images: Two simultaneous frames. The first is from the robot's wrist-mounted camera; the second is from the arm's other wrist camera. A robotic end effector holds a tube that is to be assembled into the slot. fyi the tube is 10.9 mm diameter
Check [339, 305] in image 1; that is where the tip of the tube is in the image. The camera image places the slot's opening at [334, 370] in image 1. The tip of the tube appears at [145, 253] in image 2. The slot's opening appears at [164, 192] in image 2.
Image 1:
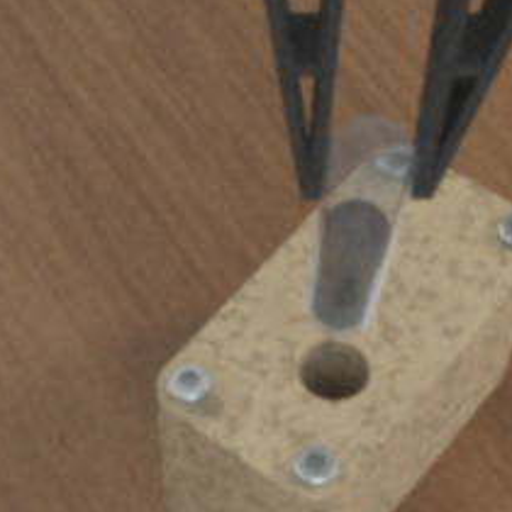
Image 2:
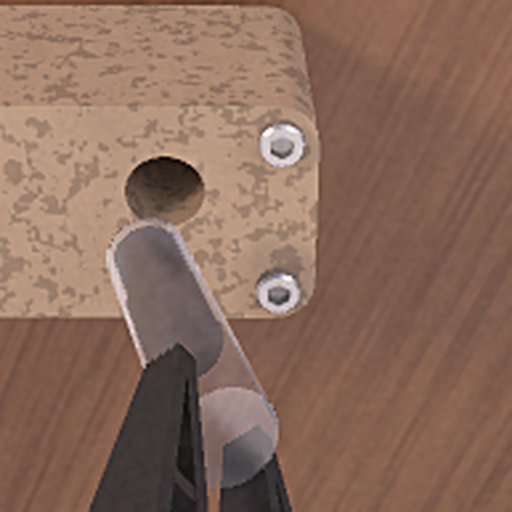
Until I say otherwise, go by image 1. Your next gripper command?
Swing the tube's tail end 16 degrees away from the camera, pivoting on its tip. Shift the tube 0.5 mm right and 2.9 mm toward the camera. Then guide it straight in.
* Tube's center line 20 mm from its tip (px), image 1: [351, 250]
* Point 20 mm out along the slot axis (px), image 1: [345, 290]
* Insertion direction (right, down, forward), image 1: [0.00, 0.43, 0.90]
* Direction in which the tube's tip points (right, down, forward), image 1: [0.01, 0.15, 0.99]
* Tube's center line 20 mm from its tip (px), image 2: [174, 320]
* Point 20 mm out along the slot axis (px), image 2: [159, 272]
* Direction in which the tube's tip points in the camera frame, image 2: [-0.23, -0.17, 0.96]
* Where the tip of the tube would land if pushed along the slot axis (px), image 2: [149, 203]
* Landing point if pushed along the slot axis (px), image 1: [333, 355]
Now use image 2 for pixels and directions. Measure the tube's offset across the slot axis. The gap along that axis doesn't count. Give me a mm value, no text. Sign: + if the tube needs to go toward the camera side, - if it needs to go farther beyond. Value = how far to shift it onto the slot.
2.0
